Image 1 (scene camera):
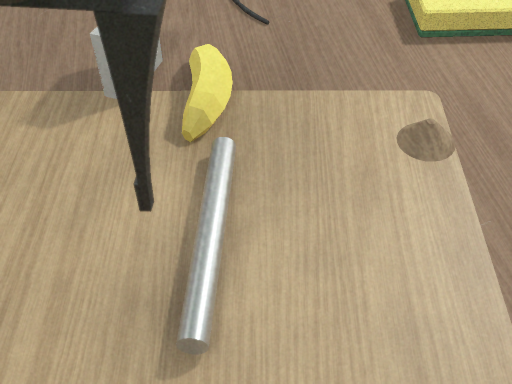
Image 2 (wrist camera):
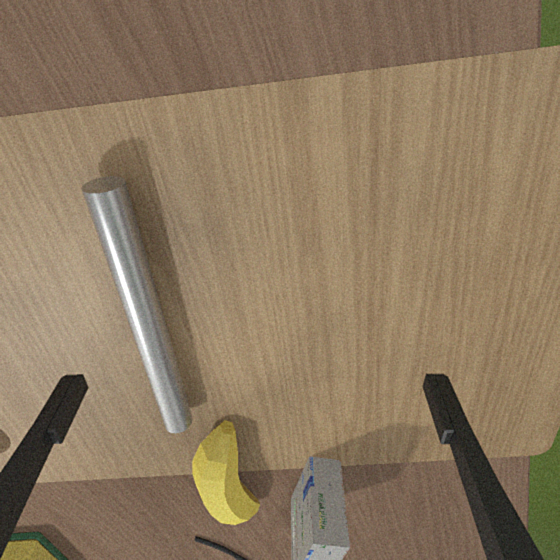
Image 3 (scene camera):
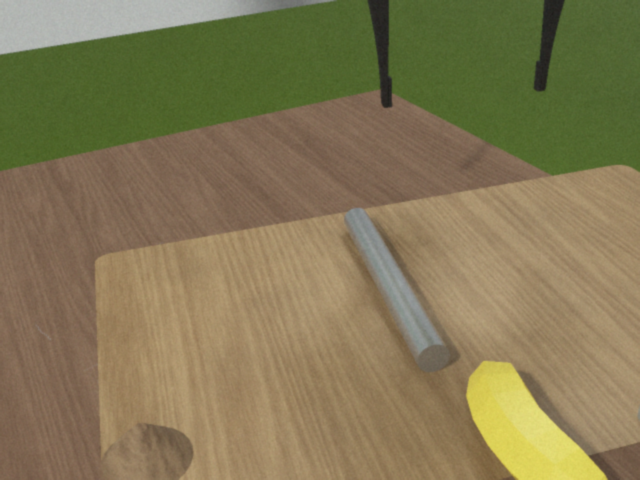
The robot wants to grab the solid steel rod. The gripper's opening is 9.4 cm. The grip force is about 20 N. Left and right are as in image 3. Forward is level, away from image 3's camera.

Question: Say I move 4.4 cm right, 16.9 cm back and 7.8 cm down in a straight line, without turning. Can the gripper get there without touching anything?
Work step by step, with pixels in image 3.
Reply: Path of the gripper's tip: [464, 98] to [607, 366]
Height above the table: 9.6 cm to 1.8 cm
After 18.1 cm, a finger hits the banana at [497, 365].
Answer: No.
